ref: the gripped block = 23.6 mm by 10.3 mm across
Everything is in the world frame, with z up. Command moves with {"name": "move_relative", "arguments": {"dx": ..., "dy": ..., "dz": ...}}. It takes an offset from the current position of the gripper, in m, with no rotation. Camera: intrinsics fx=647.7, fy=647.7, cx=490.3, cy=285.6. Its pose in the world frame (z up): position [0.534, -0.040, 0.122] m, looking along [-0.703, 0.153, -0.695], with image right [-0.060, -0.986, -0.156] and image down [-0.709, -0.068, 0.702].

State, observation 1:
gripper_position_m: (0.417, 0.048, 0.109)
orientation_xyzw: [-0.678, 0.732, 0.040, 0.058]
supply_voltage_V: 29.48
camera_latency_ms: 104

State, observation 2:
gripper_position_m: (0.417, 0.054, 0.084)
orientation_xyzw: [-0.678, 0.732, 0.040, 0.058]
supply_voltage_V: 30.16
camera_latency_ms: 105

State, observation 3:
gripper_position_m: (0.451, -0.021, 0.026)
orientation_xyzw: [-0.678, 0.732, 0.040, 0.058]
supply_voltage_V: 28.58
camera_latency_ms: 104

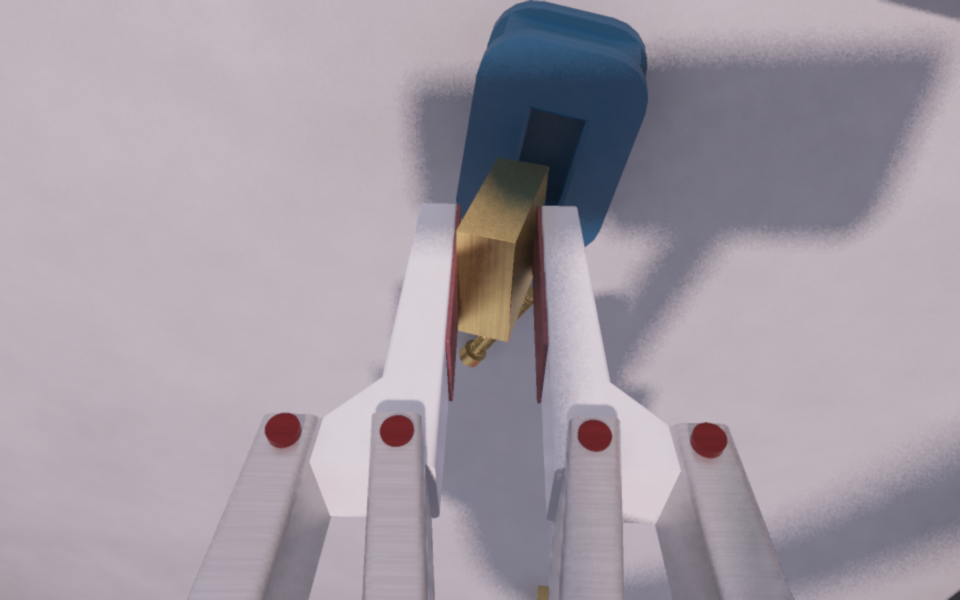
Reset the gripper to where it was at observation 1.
{"name": "move_relative", "arguments": {"dx": -0.034, "dy": 0.069, "dz": 0.083}}
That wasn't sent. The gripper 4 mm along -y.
{"name": "move_relative", "arguments": {"dx": 0.000, "dy": -0.004, "dz": 0.000}}
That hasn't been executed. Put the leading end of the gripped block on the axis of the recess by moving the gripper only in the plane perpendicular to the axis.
{"name": "move_relative", "arguments": {"dx": 0.005, "dy": -0.004, "dz": 0.000}}
